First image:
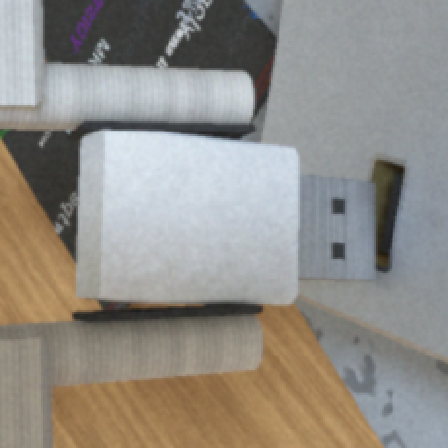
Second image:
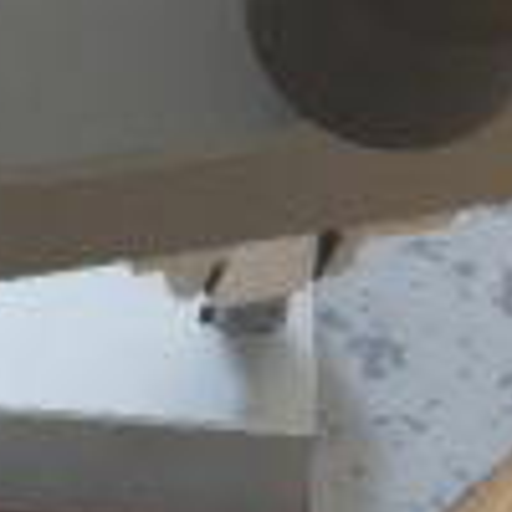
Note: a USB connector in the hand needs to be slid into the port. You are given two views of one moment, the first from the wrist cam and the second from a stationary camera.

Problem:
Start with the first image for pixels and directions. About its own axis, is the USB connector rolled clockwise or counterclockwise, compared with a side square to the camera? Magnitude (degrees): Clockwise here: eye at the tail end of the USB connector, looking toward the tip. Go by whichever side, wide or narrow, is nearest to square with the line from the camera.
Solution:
Counterclockwise, 5 deg
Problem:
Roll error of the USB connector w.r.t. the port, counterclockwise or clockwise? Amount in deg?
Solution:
Counterclockwise, 17 deg
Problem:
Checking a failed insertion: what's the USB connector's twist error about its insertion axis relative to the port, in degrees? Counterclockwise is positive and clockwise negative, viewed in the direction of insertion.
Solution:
17°
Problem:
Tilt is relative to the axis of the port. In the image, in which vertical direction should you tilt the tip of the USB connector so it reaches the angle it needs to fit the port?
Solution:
Up
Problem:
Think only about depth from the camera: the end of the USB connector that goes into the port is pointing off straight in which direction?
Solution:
Toward the camera
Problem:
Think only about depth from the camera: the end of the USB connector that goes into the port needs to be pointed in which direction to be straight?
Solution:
Away from the camera
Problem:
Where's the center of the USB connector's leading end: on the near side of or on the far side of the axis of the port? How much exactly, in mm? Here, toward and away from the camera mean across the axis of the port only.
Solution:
Far side, 1.9 mm
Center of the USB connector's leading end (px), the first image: (365, 232)
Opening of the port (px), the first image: (381, 212)
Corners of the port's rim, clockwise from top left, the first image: (375, 157), (406, 165), (387, 268), (357, 257)
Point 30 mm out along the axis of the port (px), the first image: (181, 209)
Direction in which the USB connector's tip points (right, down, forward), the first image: [0.82, 0.06, 0.57]
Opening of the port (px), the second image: (234, 316)
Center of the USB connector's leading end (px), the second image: (250, 320)
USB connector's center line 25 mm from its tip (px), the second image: (262, 242)
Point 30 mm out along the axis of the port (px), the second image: (251, 197)
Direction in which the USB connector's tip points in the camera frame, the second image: [-0.02, 0.37, 0.93]
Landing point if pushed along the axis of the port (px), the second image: (249, 323)
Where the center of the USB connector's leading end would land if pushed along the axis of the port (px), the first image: (369, 232)
